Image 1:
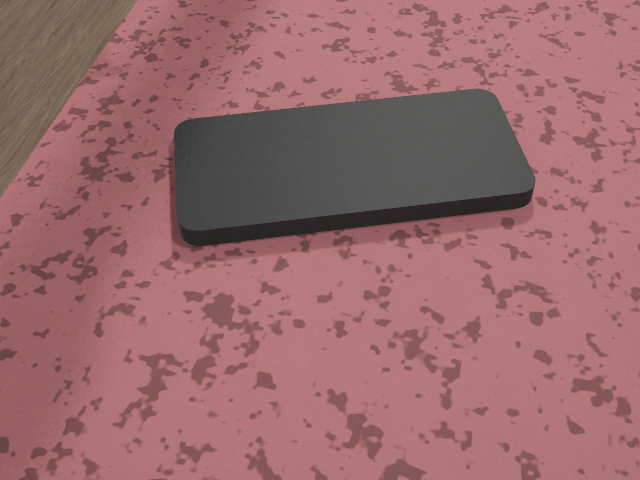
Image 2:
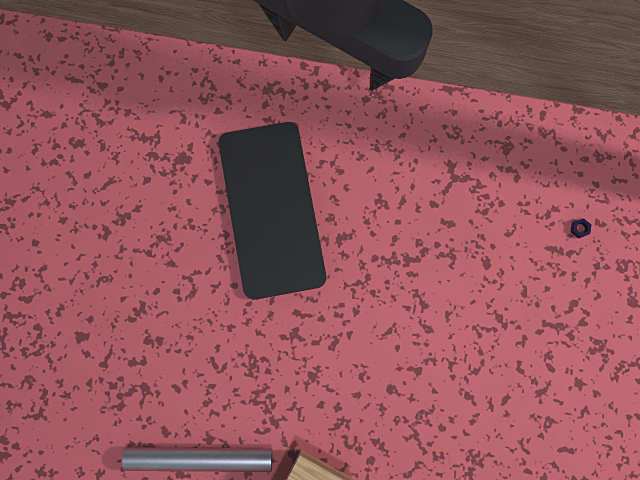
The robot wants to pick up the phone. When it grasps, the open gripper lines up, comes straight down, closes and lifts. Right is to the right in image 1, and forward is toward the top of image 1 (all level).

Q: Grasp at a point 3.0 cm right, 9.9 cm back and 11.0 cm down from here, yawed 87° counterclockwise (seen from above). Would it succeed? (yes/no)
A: no
